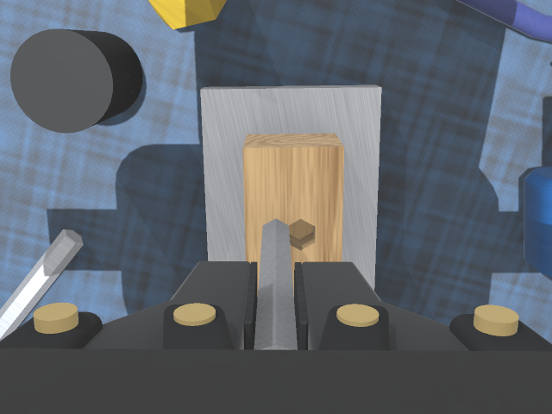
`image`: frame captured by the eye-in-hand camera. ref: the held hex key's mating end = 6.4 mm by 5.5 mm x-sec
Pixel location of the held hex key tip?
x=275, y=232

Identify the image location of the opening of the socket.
x=300, y=234

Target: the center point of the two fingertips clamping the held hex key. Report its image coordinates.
x=275, y=303

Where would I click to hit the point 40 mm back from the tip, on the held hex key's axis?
x=275, y=315

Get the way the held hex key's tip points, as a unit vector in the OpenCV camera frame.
[0.00, -0.27, 0.96]

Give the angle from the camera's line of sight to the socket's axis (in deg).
18°

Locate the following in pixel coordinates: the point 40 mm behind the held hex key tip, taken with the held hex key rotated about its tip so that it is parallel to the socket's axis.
x=275, y=315

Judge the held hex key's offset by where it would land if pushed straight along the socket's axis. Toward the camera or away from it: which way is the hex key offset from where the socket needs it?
Toward

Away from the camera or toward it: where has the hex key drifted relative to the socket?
Toward it

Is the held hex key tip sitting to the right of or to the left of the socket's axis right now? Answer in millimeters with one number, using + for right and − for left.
-5.3

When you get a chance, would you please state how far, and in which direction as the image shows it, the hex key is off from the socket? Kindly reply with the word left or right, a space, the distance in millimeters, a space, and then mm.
left 5.3 mm

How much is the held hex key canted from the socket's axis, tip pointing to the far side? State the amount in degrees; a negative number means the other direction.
0
